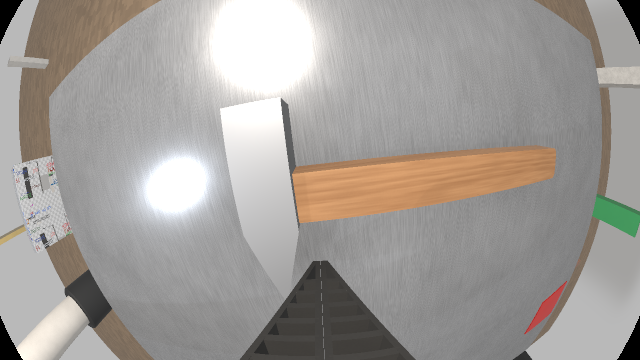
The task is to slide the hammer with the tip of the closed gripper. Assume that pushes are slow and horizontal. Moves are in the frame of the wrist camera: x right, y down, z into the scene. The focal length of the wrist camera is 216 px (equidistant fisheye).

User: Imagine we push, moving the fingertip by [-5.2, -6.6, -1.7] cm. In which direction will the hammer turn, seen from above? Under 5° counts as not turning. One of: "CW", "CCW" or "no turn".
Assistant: CW
